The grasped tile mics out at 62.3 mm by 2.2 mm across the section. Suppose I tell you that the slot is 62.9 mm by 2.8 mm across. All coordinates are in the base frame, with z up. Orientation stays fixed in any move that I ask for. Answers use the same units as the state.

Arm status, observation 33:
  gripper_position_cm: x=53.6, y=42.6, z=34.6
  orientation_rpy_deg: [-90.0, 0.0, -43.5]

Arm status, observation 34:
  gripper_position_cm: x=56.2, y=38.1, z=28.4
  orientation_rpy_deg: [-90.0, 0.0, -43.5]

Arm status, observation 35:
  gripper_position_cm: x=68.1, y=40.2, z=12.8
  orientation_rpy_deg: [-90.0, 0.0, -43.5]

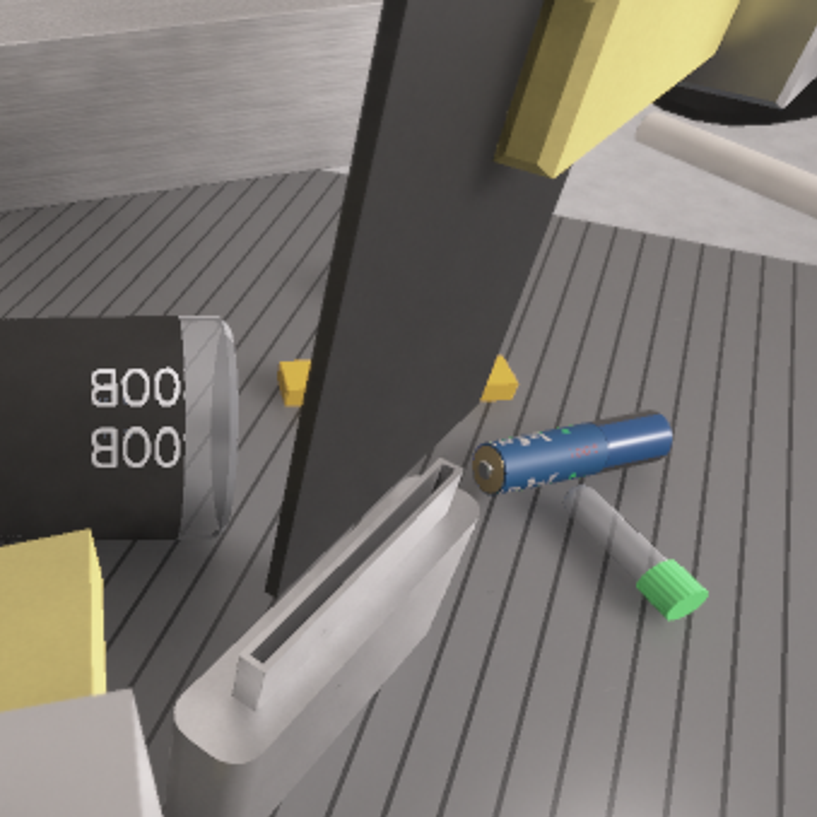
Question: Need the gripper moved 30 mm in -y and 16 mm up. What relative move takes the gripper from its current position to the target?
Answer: x=0.0, y=-3.0, z=1.6
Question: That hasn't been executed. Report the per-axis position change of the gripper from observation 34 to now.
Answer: x=11.9, y=2.1, z=-15.6
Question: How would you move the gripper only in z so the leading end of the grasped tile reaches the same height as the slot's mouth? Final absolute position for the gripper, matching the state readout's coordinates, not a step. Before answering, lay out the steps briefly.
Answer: Now at x=68.1, y=40.2, z=12.8
Move by x=0.0, y=0.0, z=-1.6
x: 68.1 + 0.0 = 68.1
y: 40.2 + 0.0 = 40.2
z: 12.8 - 1.6 = 11.2
Answer: x=68.1, y=40.2, z=11.2
